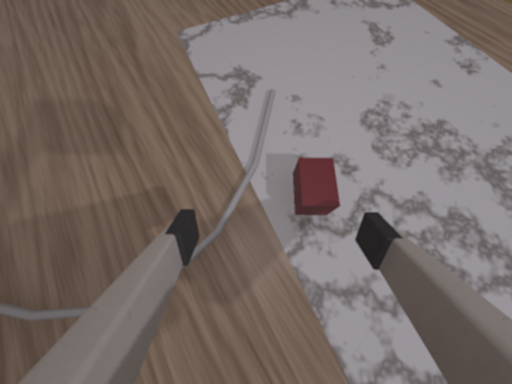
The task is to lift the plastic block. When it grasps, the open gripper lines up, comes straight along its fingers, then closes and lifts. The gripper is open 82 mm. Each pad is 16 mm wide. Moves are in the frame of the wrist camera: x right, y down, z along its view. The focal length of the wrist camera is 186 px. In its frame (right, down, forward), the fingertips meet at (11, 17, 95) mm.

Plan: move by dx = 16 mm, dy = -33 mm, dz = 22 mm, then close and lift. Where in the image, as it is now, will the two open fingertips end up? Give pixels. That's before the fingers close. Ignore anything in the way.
(234, 166) and (365, 167)

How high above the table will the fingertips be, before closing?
21 mm

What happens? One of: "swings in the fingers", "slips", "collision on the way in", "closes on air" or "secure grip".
secure grip

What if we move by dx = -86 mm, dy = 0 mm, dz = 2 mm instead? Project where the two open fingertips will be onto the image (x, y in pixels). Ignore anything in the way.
(34, 222) and (190, 225)
